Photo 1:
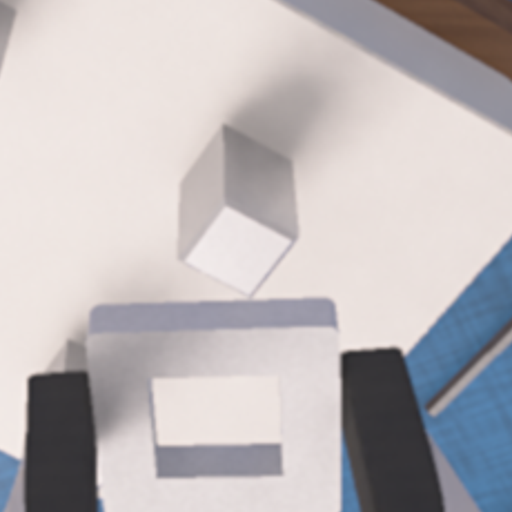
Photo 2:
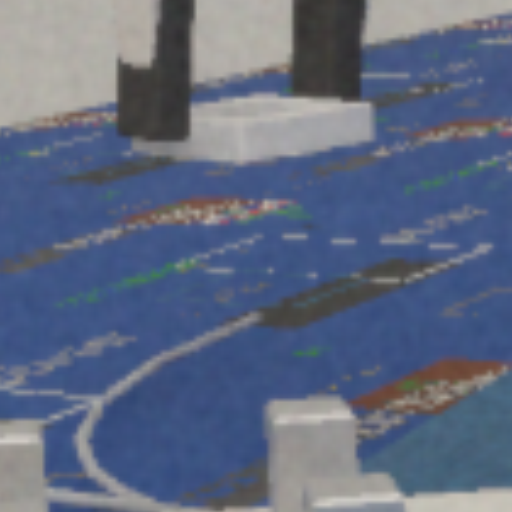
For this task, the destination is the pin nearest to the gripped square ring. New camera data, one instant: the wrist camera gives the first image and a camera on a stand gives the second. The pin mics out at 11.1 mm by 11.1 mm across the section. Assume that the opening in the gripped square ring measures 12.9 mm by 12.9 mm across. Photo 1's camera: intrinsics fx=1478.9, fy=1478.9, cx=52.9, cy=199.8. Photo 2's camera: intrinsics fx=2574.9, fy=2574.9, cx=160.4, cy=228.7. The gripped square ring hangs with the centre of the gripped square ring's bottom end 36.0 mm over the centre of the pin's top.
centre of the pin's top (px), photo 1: [237, 251]
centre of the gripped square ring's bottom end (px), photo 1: [216, 395]
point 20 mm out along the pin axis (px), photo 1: [241, 348]
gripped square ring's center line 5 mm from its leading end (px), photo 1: [216, 427]
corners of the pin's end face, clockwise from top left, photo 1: [226, 206], [292, 241], [249, 295], [184, 261]
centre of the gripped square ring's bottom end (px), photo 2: [252, 147]
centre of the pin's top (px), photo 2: [309, 406]
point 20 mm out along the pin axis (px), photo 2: [301, 263]
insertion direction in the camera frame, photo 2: [0.06, 0.98, 0.16]
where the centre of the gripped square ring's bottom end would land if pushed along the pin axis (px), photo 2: [266, 403]
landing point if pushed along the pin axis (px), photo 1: [214, 211]
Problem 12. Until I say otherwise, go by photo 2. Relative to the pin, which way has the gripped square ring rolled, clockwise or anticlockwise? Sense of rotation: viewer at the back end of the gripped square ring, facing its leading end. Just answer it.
anticlockwise
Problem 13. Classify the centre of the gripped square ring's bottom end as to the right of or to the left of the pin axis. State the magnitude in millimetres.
left, 5.9 mm
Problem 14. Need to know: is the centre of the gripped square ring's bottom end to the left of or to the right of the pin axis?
left
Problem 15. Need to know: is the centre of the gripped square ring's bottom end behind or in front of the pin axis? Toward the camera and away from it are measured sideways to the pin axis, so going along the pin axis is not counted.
behind
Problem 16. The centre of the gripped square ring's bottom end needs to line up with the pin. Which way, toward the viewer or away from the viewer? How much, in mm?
toward, 2.9 mm
